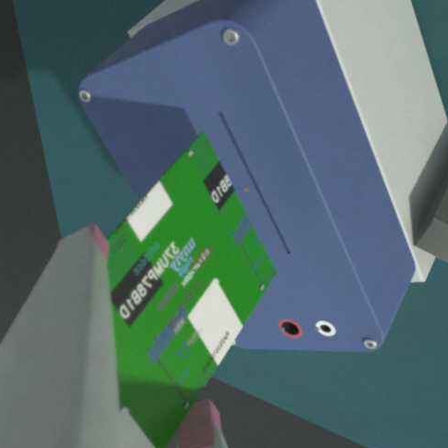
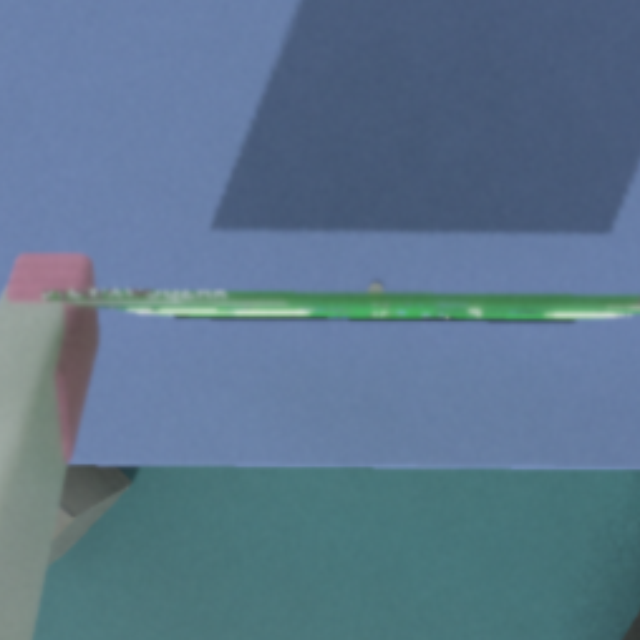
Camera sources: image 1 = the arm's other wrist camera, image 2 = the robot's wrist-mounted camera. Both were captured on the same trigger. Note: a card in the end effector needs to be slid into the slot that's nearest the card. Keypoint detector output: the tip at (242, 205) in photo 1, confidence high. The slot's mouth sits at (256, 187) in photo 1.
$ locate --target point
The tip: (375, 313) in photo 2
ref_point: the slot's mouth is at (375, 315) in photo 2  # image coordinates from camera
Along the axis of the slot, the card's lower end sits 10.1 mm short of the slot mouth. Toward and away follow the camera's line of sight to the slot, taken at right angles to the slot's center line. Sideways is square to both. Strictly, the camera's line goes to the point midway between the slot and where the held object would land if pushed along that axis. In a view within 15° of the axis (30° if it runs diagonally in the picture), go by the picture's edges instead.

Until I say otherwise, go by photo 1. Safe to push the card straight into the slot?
Yes. It's lined up and straight, so push it straight in.
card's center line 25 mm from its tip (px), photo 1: (204, 256)
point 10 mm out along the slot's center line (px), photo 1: (242, 205)
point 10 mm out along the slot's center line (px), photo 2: (375, 314)
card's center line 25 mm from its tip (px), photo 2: (375, 310)
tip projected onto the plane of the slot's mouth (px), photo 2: (375, 315)
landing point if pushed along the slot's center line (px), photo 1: (255, 187)
